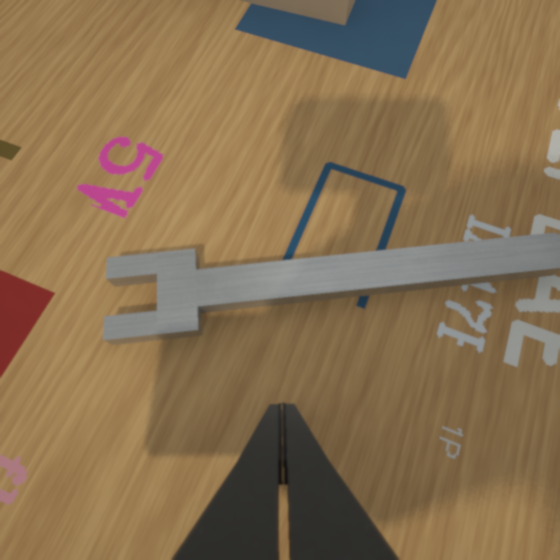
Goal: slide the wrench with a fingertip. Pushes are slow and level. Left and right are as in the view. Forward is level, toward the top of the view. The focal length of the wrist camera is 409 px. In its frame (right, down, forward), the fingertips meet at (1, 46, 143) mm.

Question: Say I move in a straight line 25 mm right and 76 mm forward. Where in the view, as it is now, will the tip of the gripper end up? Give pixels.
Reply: (341, 220)

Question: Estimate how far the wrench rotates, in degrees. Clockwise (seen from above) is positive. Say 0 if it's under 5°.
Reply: 0

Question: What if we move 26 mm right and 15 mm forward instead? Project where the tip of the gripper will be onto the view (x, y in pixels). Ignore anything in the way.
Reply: (354, 369)

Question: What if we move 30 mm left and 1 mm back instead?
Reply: (195, 414)
